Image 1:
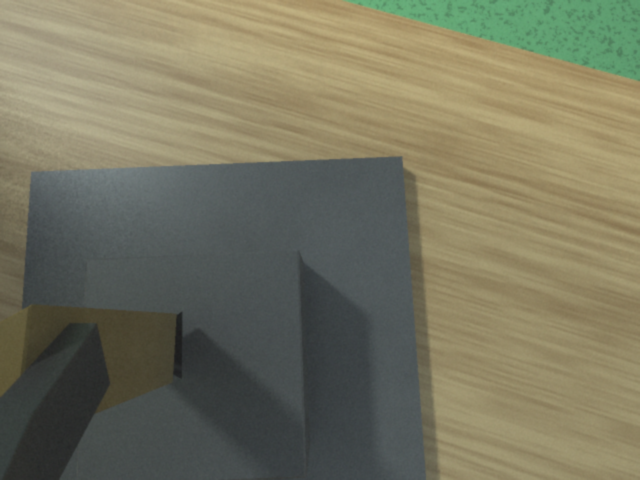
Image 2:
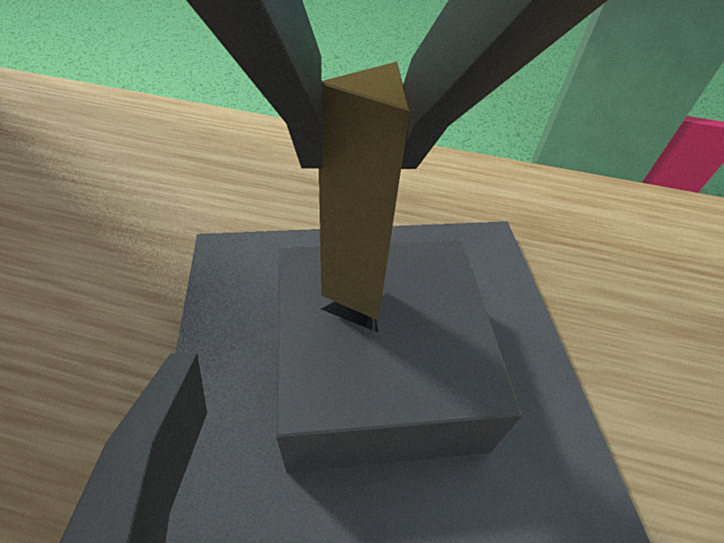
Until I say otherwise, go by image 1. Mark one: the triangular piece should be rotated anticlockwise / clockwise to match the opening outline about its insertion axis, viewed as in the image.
anticlockwise
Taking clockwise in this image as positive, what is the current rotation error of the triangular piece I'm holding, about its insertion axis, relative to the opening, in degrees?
+2°
